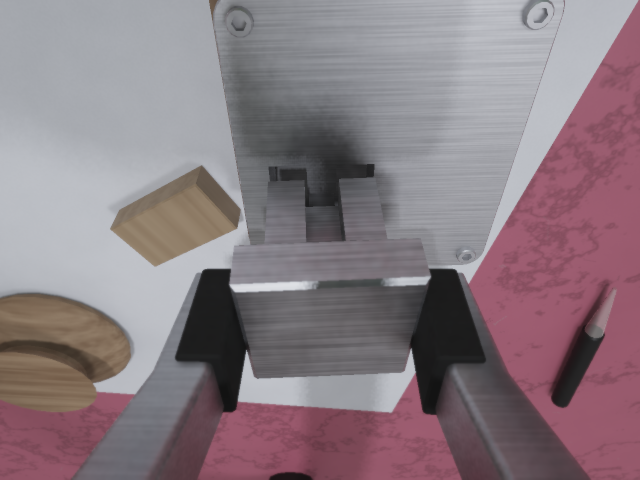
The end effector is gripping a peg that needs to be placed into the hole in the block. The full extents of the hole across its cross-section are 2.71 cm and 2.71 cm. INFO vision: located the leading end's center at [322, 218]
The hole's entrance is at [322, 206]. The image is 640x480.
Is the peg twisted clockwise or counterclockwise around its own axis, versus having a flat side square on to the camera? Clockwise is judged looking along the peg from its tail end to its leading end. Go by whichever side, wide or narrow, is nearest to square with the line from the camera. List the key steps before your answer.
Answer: Across its leading end, its midline runs from [272, 220] to [371, 216]
Square to the camera, that would run from [273, 221] to [371, 214]
So it's rolled about 2° clockwise
Answer: Clockwise
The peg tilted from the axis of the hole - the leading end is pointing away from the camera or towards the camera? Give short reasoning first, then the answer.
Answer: If it were straight, the peg would be seen about 40° from end-on
It's seen about 44° from end-on
Its tail end leans 44 - 40 = 4° away from the camera, so its leading end points towards the camera
Answer: Towards
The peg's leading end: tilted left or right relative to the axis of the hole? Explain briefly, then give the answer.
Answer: Leading end at [322, 218]
30 mm back along its center line: [328, 312]
If it were straight, that would be at [324, 306]
The difference has a component of 3.7 px right
At about 4.55 px/mm, that's 3.7 / 4.55 = 0.8 mm
Its tail end leans asin(0.8 / 30) = 2° that way, so its leading end points left
Answer: Left
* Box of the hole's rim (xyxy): [269, 164, 374, 243]
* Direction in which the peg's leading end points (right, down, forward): [-0.03, -0.74, 0.68]
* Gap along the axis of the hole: 5.1 mm
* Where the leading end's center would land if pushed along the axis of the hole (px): [321, 206]
